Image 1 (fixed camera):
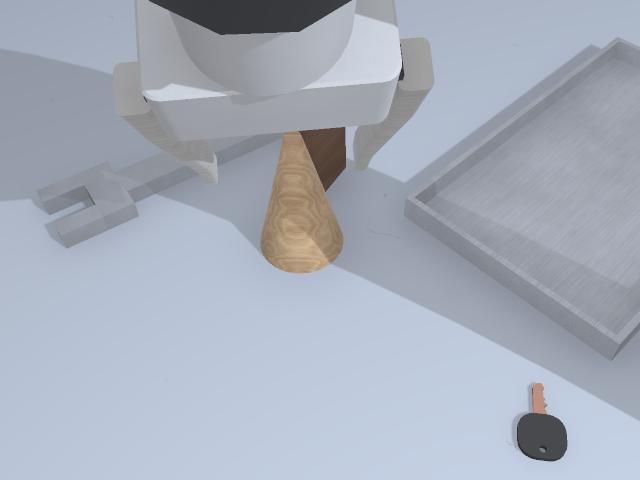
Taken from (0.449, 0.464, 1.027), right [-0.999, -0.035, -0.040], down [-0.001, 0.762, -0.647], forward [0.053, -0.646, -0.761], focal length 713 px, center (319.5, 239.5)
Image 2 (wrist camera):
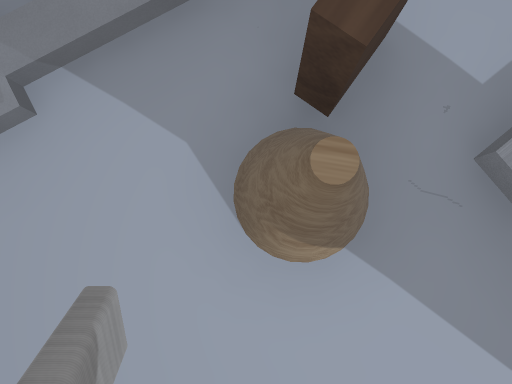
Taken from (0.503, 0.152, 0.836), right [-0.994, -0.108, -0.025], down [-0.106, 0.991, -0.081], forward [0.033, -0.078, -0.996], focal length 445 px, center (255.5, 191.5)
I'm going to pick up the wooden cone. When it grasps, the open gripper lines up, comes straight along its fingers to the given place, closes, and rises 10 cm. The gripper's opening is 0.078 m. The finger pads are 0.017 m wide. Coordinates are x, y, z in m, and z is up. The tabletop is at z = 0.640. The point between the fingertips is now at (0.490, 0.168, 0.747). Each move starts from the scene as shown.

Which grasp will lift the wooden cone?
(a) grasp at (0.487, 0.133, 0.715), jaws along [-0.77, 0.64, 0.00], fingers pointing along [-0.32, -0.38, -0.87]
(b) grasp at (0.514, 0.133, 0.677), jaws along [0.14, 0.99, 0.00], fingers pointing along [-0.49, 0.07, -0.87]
(a)

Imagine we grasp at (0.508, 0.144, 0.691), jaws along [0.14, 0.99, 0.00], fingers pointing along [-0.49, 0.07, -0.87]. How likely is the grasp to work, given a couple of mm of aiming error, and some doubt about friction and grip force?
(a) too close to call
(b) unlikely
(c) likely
b

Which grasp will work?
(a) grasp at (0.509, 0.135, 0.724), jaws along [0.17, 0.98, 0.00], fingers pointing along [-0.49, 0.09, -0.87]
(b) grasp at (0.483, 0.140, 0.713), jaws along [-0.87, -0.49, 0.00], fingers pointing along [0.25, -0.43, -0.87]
(b)
